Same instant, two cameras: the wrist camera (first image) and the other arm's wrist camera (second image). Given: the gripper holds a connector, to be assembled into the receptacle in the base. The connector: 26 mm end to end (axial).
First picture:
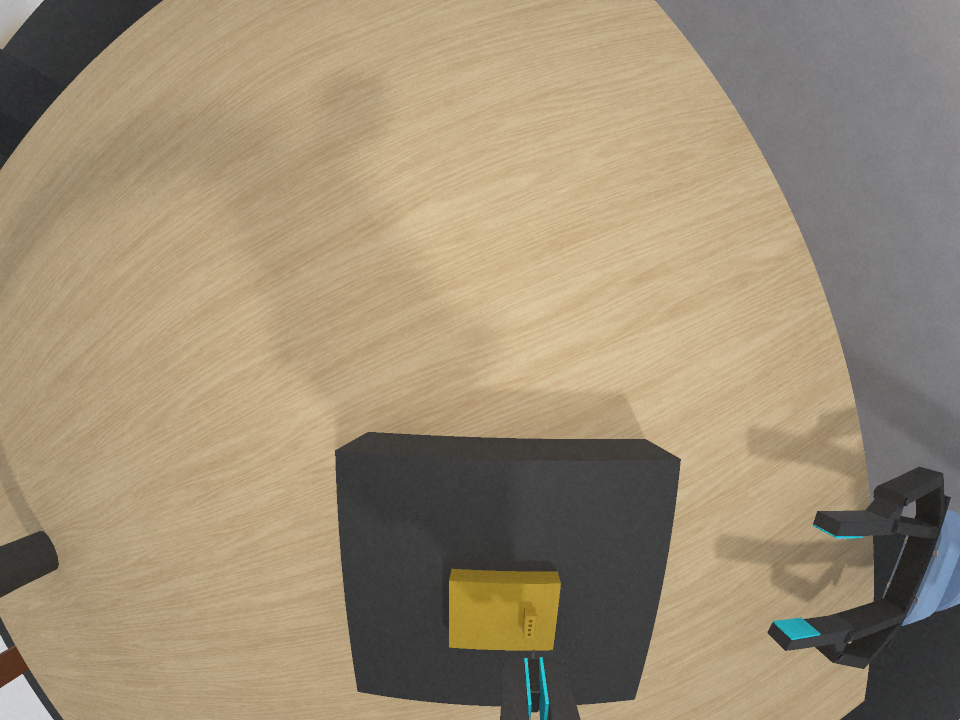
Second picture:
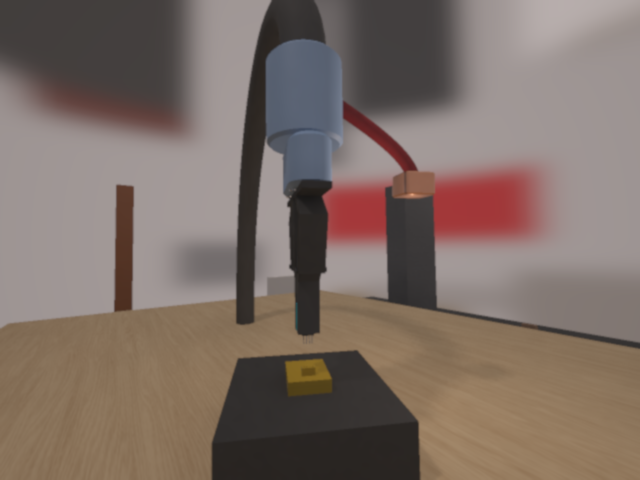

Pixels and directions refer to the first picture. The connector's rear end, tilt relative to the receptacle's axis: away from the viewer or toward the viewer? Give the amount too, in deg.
0 degrees
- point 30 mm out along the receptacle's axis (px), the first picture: [534, 672]
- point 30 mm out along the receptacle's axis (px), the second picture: [307, 332]
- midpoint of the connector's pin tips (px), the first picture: [533, 657]
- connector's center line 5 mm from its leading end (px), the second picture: [307, 338]
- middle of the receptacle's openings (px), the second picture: [308, 366]
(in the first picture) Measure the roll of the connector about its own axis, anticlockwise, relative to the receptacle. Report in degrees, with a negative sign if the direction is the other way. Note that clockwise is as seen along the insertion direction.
+3
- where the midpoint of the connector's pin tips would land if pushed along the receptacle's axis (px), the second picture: [308, 366]
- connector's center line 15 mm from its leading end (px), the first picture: [533, 681]
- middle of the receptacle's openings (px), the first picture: [529, 628]
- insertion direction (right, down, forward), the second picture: [0.02, 1.00, -0.05]
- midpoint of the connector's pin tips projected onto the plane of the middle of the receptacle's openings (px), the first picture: [530, 628]
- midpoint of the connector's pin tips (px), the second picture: [307, 343]
